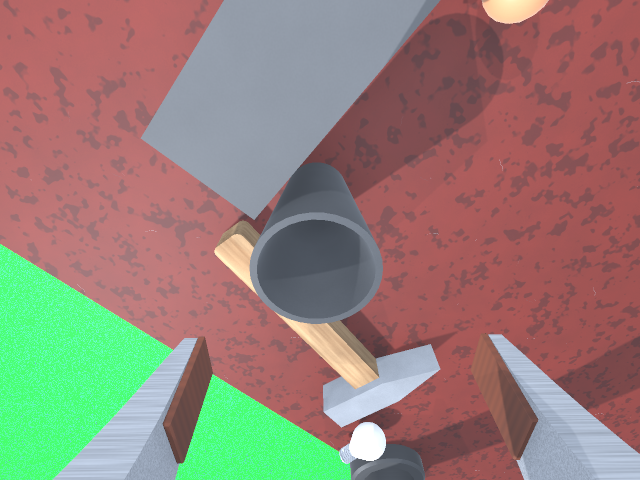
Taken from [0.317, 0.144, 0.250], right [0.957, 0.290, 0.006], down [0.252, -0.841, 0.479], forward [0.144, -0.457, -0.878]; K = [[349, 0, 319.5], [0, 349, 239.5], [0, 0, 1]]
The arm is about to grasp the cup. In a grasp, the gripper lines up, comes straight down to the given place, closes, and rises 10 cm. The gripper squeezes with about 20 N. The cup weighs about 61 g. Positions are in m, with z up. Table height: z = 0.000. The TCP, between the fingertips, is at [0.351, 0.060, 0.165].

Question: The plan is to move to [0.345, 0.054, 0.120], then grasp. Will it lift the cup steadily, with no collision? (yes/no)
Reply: no

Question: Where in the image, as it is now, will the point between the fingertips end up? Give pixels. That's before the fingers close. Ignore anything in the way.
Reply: [320, 285]

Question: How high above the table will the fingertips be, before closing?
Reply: 0.120 m
